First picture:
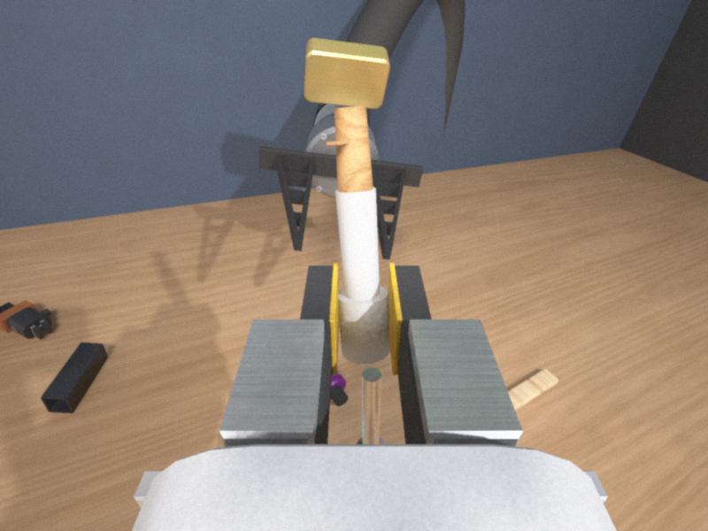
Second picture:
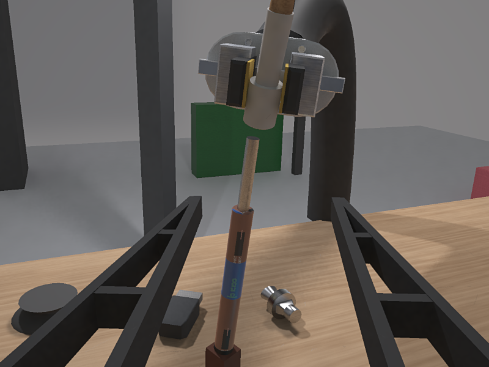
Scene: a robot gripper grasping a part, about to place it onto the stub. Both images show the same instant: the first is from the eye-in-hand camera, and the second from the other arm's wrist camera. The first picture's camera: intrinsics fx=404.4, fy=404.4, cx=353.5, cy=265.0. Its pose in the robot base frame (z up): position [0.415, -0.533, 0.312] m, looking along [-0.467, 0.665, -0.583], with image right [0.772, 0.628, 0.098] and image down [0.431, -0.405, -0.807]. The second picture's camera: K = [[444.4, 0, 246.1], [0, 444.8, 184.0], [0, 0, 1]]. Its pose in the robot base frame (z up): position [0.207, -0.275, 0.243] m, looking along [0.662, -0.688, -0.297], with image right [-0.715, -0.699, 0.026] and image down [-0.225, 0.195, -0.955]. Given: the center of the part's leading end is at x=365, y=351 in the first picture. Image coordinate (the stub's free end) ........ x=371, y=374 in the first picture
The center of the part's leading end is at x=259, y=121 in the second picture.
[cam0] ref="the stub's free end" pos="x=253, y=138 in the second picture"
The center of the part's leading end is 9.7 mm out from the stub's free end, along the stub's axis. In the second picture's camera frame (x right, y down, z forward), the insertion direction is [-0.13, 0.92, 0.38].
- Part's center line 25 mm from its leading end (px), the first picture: x=361, y=285
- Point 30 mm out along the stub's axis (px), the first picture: x=372, y=308
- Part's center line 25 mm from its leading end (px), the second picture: x=267, y=77
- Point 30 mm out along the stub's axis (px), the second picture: x=260, y=82
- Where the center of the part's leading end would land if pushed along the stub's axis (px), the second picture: x=256, y=139
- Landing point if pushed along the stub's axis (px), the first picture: x=365, y=370
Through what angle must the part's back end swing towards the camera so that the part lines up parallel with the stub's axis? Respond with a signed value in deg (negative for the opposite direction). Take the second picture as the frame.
-12
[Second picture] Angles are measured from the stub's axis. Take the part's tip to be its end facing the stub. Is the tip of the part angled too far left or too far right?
Too far left
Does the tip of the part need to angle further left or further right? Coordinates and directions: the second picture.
Further right
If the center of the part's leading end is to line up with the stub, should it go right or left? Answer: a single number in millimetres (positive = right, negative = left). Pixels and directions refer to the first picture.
+2
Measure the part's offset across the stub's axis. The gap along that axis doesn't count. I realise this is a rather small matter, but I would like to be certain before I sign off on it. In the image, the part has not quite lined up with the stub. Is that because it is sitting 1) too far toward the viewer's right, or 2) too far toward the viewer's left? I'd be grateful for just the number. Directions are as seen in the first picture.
2
